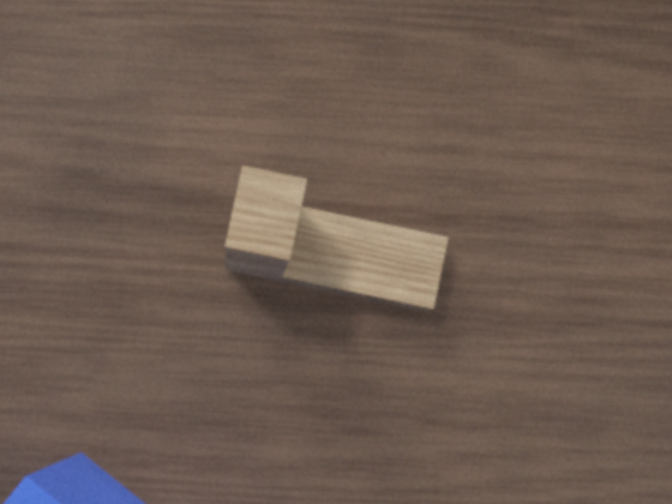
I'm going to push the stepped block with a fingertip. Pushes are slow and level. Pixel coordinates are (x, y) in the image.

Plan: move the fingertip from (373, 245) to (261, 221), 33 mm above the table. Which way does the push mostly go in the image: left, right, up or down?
left

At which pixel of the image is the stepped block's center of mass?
(303, 241)

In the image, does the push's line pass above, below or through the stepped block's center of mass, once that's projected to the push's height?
Through it

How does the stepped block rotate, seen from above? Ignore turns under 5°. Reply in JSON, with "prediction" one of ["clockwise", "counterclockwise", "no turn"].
{"prediction": "no turn"}
